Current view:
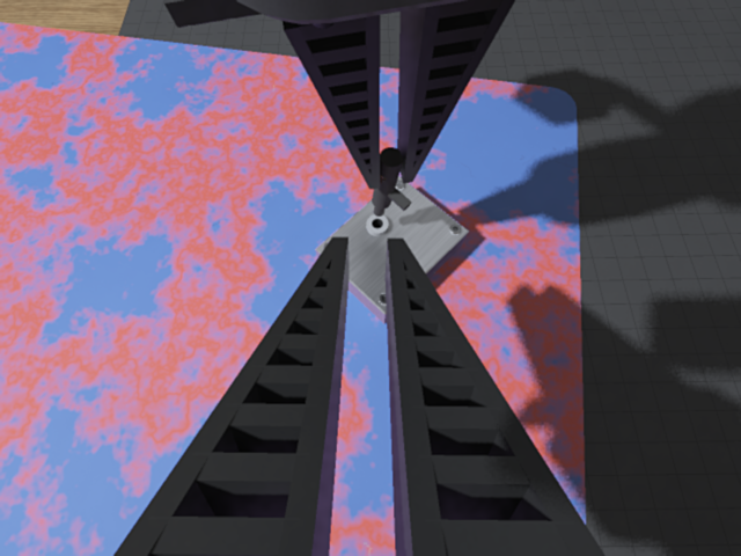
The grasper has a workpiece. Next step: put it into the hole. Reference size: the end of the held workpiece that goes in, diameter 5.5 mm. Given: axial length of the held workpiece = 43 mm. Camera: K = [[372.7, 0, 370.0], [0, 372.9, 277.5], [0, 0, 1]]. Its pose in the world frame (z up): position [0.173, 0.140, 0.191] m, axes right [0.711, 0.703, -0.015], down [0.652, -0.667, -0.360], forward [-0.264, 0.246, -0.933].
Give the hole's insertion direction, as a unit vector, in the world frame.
[0.00, 0.00, -1.00]
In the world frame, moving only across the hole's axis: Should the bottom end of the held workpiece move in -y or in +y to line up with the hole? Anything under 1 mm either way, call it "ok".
ok
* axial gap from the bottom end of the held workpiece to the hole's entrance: 13.5 mm
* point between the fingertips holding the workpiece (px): (388, 173)
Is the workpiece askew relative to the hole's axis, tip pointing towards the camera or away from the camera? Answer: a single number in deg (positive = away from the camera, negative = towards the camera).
2
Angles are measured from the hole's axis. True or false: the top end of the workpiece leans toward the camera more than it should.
True
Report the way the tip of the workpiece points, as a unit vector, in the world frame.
[-0.10, -0.05, -0.99]
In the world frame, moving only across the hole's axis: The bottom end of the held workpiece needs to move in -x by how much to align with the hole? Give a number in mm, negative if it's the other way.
1.3
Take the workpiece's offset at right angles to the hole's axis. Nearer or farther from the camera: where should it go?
farther
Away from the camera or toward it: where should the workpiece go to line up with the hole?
Away from it
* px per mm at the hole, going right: 1.9
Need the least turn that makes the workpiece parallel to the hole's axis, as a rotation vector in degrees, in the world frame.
[3, -6, 0]
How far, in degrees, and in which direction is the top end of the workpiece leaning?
6° to the right
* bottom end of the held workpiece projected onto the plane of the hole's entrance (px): (378, 225)
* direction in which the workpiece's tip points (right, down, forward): [-0.09, 0.33, 0.94]
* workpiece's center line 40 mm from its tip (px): (390, 162)
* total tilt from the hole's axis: 6°
